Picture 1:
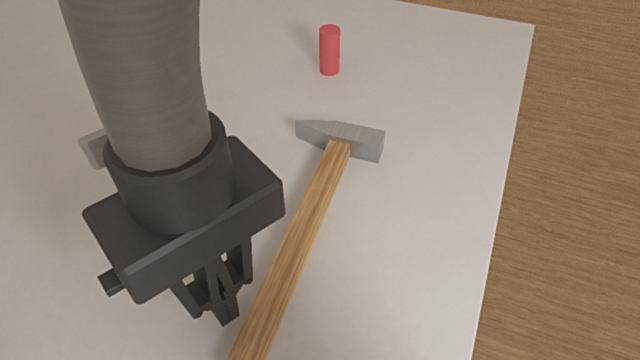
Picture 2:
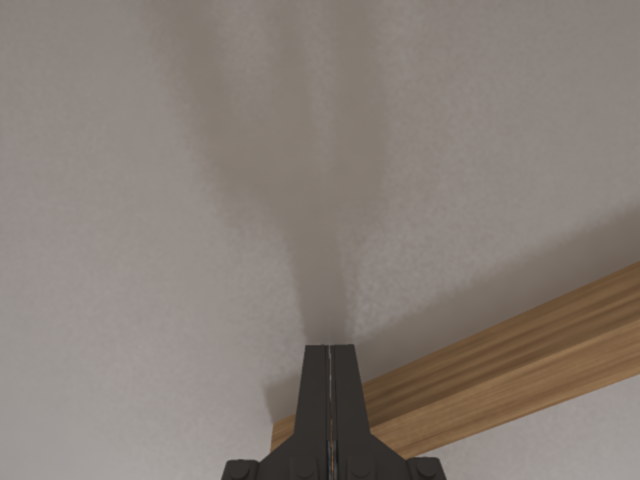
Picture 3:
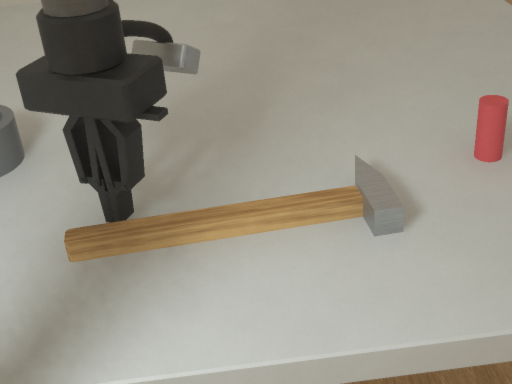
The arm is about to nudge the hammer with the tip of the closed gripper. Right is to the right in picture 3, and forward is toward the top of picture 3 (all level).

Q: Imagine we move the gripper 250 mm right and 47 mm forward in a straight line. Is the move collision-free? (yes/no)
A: no
